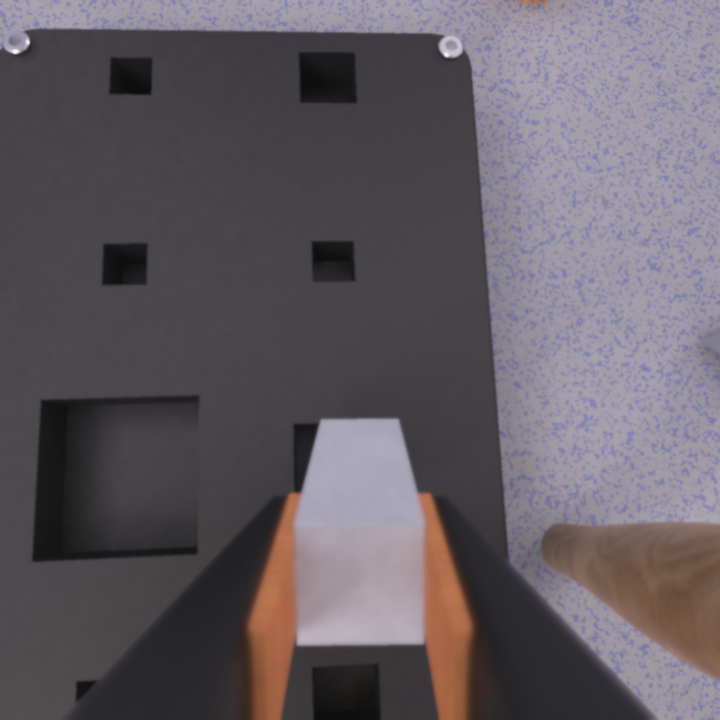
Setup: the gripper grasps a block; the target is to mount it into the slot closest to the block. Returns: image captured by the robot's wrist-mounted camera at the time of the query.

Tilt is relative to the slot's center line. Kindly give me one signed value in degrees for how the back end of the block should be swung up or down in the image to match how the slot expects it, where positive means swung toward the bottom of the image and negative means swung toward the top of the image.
-19°
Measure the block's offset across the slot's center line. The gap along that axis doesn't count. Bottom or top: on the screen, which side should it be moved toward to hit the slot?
bottom
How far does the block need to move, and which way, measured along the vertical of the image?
2.4 mm toward the bottom
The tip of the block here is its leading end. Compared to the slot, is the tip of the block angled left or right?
Right.
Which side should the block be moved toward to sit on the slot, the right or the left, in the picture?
left
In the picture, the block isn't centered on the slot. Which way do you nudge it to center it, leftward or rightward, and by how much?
Leftward, 4.1 mm
